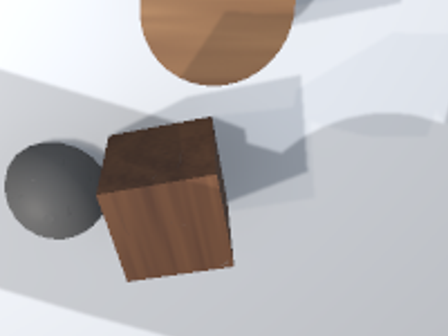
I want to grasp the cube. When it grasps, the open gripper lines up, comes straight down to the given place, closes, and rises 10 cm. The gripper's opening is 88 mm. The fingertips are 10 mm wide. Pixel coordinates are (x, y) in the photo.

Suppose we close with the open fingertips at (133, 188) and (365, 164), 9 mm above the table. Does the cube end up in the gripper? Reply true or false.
false
